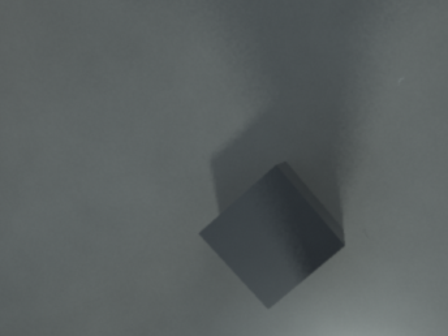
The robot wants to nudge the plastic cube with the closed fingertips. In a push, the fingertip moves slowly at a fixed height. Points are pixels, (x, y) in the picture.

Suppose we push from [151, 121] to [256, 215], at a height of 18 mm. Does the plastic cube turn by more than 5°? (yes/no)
no
